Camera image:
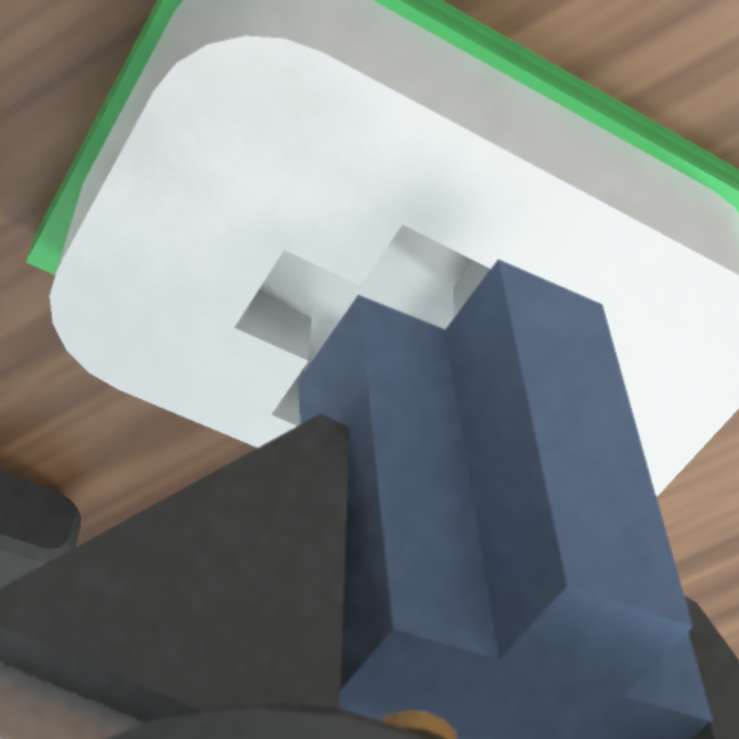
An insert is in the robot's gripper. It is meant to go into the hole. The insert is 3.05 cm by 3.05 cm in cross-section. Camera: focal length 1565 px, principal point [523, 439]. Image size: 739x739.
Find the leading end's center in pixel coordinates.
[465, 391]
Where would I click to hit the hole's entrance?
[381, 345]
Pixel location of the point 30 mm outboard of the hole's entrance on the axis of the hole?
[376, 529]
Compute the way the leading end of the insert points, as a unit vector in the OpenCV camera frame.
[-0.14, -0.69, 0.71]
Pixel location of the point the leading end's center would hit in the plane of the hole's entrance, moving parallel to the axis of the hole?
[459, 255]
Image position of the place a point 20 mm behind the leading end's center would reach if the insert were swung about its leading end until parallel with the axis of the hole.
[471, 534]
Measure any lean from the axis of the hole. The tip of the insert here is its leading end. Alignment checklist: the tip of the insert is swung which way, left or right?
left
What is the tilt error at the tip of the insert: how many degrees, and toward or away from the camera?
3° toward the camera
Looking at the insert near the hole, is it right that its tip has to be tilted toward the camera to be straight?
No
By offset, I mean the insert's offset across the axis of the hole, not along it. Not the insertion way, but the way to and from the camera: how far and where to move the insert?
12.5 mm farther from the camera
